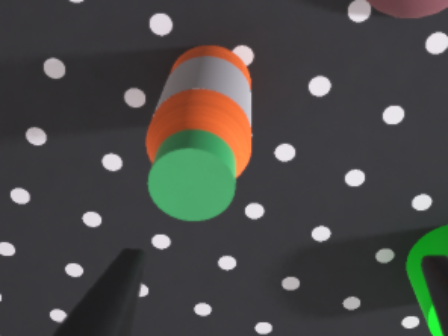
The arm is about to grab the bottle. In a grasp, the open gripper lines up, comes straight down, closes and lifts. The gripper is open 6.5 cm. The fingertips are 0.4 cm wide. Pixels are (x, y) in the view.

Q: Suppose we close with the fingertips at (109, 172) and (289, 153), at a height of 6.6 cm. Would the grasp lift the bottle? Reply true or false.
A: true
